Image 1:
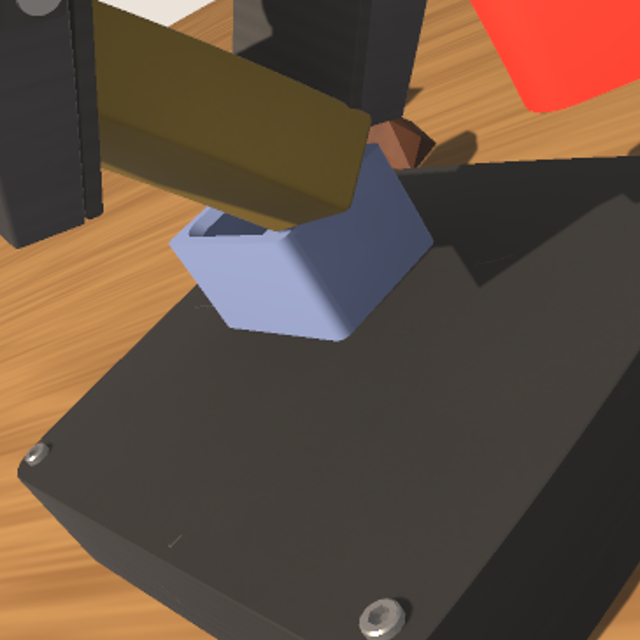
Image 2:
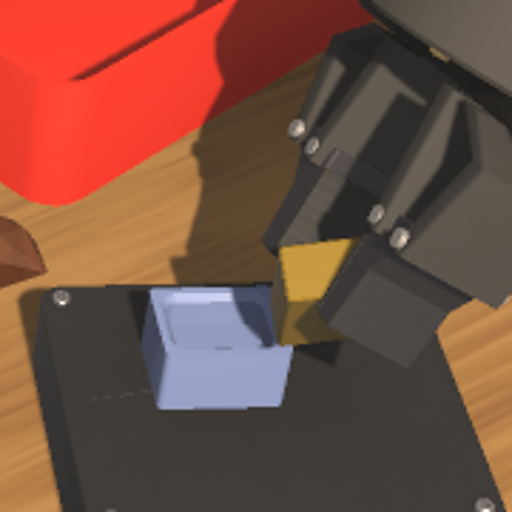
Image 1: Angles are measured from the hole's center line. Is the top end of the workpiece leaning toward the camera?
Yes
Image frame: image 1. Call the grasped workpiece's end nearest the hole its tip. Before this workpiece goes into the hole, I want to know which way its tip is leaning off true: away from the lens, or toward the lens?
Away from the lens
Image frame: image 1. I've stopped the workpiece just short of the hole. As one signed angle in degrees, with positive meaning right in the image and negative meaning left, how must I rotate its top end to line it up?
32.4°
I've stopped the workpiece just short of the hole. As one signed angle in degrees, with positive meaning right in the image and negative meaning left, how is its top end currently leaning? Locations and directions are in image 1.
-32.4°
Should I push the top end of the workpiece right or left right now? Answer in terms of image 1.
Right
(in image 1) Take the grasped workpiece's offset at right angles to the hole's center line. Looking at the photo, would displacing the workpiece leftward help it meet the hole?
Yes
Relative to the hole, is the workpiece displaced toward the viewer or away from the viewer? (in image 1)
Toward the viewer
